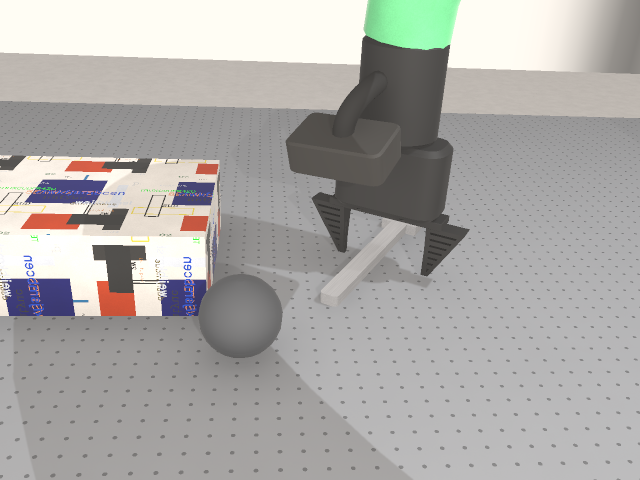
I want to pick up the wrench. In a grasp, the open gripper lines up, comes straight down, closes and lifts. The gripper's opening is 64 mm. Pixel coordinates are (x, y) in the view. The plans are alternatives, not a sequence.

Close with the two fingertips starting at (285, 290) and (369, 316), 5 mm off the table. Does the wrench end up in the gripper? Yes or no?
No

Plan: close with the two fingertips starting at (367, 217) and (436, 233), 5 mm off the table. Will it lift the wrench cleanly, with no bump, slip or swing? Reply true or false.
true

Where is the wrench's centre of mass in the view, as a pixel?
(378, 247)

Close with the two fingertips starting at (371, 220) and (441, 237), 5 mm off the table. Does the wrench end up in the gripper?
Yes

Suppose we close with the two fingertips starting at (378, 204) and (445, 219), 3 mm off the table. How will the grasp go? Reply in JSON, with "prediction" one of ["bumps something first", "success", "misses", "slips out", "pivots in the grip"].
{"prediction": "misses"}

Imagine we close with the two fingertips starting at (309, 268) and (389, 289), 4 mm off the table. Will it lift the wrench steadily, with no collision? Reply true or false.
true

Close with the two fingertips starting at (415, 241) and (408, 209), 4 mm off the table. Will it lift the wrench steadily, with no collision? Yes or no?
Yes

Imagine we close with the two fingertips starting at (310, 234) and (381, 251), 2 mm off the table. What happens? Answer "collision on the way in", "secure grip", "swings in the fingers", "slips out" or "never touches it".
collision on the way in

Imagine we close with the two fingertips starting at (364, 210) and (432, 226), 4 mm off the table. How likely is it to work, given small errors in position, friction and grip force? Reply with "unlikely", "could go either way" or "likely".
likely
